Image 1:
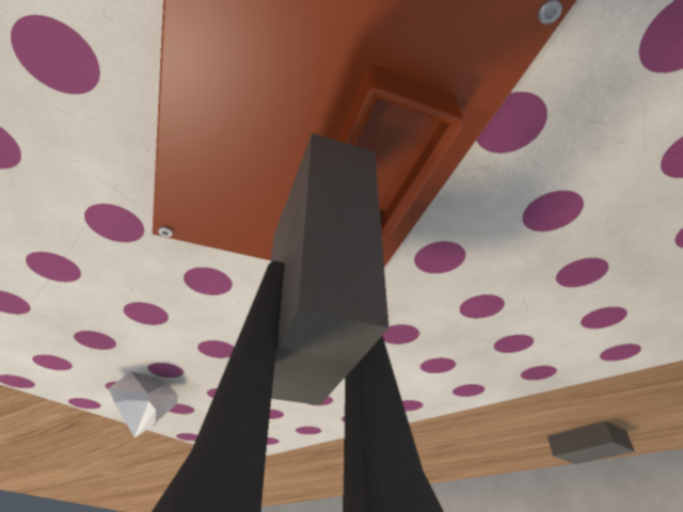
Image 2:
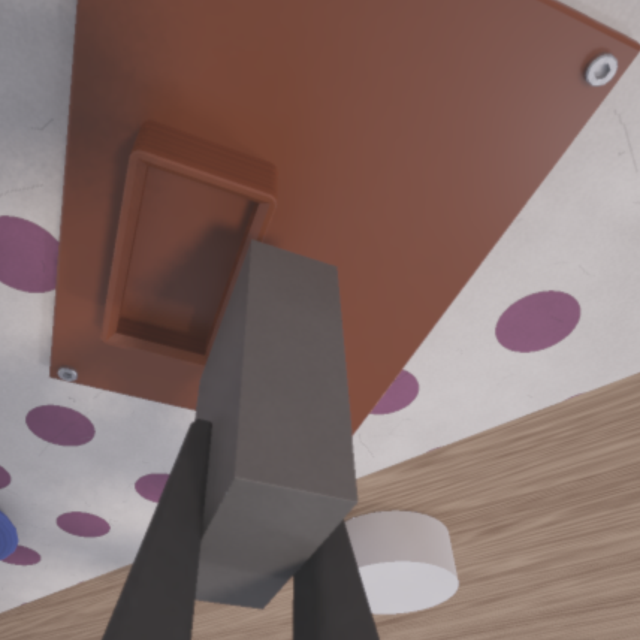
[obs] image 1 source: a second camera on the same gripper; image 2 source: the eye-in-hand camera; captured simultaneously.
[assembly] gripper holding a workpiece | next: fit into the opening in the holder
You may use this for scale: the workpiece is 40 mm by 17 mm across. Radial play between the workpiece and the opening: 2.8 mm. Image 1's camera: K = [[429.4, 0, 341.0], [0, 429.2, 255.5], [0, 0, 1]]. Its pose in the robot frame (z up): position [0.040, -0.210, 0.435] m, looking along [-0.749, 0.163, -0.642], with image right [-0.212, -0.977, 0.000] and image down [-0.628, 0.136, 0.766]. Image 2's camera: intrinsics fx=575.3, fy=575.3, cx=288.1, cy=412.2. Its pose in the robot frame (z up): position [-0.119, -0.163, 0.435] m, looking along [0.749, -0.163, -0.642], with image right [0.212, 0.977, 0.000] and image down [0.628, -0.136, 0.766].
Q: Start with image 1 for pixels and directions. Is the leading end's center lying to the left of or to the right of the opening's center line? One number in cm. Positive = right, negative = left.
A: -1.85

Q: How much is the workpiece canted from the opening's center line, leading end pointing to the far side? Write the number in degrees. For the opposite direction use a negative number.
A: 0

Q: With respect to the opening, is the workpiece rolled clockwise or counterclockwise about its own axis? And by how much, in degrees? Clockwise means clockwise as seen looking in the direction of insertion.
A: 0°

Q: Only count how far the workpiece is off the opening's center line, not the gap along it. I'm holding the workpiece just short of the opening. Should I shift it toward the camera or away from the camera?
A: I should shift it away from the camera.

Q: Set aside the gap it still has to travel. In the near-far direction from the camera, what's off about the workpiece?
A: It's too near the camera.
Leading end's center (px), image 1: [319, 197]
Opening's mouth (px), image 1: [381, 176]
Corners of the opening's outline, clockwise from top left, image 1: [377, 101], [451, 127], [383, 231], [323, 216]
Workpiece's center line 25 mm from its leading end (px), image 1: [316, 266]
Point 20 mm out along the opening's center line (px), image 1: [385, 222]
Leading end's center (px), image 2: [261, 328]
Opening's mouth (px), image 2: [179, 279]
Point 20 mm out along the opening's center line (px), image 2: [166, 341]
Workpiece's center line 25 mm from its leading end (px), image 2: [257, 420]
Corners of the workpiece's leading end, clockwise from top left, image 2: [251, 239], [337, 266], [269, 396], [199, 380]
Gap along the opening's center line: 1.30 cm
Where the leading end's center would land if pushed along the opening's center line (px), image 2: [263, 290]
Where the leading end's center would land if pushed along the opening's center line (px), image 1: [320, 168]
